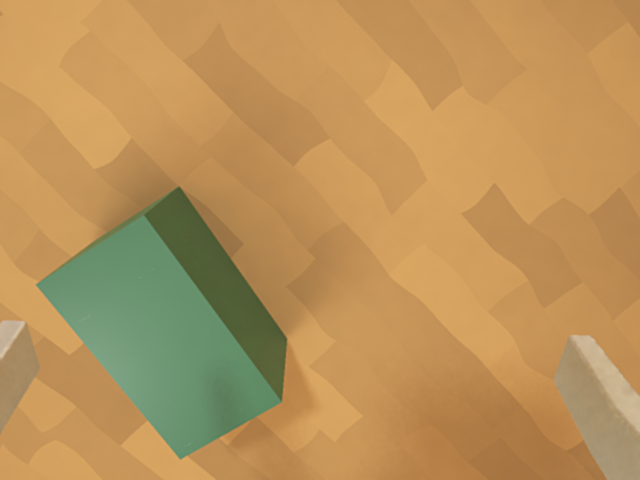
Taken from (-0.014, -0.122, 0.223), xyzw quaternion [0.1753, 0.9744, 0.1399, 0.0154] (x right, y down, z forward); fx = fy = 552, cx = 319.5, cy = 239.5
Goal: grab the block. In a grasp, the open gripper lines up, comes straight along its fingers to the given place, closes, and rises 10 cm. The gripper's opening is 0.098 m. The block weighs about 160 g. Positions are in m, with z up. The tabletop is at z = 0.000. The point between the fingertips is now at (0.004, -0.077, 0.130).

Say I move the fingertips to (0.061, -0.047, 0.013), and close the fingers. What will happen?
It's held firmly, and lifts cleanly.

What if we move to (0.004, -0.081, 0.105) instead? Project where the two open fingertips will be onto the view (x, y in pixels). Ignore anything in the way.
(77, 276) and (507, 288)

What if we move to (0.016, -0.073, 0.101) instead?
(56, 316) and (465, 327)

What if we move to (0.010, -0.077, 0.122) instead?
(27, 336) and (514, 348)
